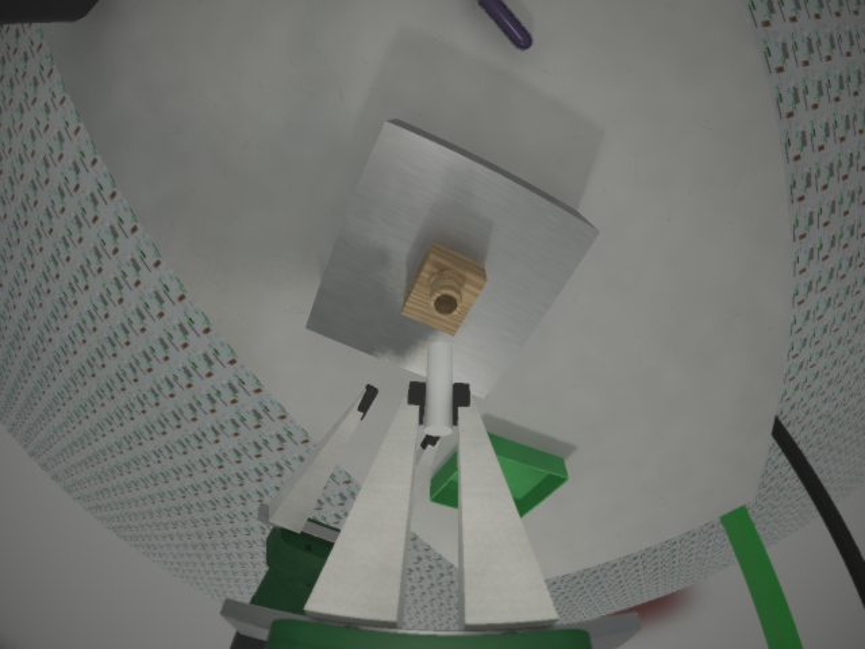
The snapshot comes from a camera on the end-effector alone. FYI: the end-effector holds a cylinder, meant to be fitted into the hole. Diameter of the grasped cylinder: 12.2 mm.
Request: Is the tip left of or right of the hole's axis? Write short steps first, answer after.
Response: Tip at (440, 349), hole at (445, 304)
Gap along the axis ≈ 35.3 mm
Pushed straight in, it lands at (441, 312)
Its miss has a component of 4.1 px left
Scale that way ≈ 1.81 px/mm
Offset = 4.1 / 1.81 = 2.3 mm
So: left
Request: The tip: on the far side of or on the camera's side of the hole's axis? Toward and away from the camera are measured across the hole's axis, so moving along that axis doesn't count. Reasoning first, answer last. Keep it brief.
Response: Tip at (440, 349), hole at (445, 304)
Gap along the axis ≈ 35.3 mm
Pushed straight in, it lands at (441, 312)
Its miss has a component of 7.8 px away from the camera
Scale that way ≈ 1.58 px/mm
Offset = 7.8 / 1.58 = 4.9 mm
So: far side
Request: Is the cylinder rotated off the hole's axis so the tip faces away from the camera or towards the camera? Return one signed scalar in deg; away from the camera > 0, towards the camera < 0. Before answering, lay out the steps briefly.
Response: If it were straight, the cylinder would be seen about 35° from end-on
It's seen about 55° from end-on
Its rear end leans 55 - 35 = 20° away from the camera, so its tip points towards the camera
So: -20
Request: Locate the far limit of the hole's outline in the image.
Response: (445, 314)
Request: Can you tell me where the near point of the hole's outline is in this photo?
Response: (445, 294)
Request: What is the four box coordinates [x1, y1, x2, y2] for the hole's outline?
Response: [434, 294, 457, 314]
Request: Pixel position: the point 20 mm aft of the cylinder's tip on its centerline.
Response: (439, 385)
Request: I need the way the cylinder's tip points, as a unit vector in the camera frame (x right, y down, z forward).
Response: [0.03, -0.78, 0.62]
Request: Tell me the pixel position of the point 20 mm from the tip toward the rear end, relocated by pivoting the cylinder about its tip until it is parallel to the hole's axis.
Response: (439, 375)
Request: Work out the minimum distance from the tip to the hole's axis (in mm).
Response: 5.5
